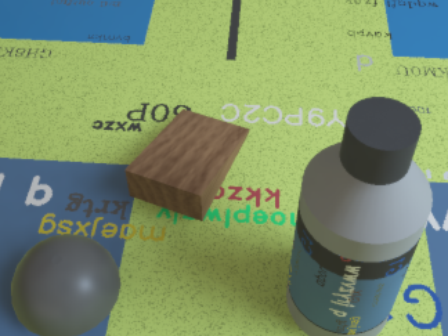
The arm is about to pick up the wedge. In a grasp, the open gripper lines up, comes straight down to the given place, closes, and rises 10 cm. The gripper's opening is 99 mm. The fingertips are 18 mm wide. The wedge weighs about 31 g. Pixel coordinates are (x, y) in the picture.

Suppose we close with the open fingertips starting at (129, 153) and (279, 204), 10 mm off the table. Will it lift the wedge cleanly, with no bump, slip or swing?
Yes.
